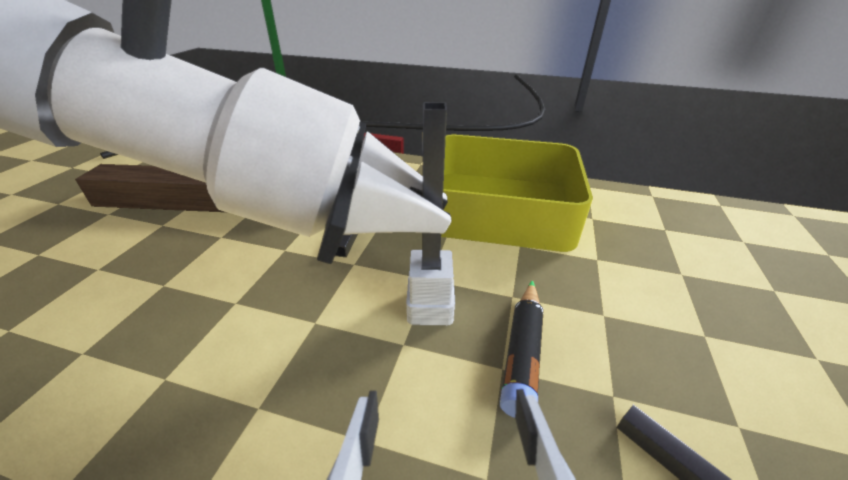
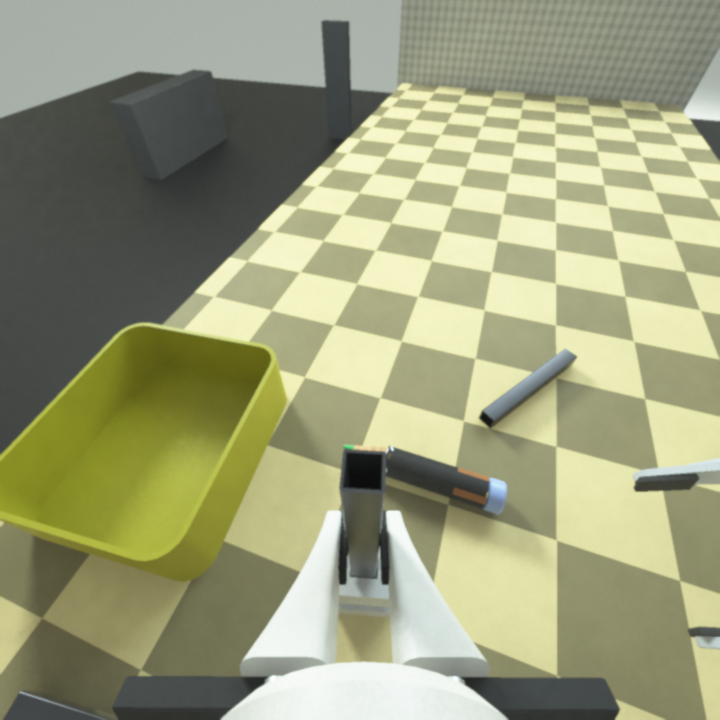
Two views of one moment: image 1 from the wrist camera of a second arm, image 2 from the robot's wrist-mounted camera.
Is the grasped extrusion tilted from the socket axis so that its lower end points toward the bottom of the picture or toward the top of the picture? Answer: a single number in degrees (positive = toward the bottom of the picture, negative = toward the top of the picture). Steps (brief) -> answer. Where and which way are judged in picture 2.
Lower end at (364, 562)
50 mm back along its center line: (363, 522)
If it were straight, that would be at (363, 522)
The difference has a component of 0.1 px toward the bottom of the picture
At about 3.52 px/mm, that's 0.1 / 3.52 = 0.0 mm
Its top leans asin(0.0 / 50) = 0° that way
Final answer: 0
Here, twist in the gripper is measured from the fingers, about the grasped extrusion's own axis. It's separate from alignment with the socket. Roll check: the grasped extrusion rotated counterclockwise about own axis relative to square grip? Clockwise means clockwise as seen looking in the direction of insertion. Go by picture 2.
No
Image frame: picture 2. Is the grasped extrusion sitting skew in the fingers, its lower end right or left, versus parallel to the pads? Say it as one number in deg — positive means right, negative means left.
0
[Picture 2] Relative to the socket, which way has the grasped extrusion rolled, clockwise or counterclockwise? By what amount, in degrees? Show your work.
Across its lower end, its midline runs from (351, 561) to (376, 563)
Matched to the socket, that would run from (351, 561) to (376, 563)
So it's rolled about 0°
Final answer: 0°
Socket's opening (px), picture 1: (431, 263)
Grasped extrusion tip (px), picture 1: (430, 260)
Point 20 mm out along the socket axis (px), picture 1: (432, 234)
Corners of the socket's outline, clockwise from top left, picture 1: (421, 256), (441, 257), (441, 270), (421, 269)
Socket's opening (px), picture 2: (364, 562)
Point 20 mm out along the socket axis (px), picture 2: (364, 549)
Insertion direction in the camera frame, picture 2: [0.01, 0.65, 0.76]
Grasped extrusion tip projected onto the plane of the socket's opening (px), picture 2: (364, 563)
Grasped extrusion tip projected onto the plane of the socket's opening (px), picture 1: (430, 263)
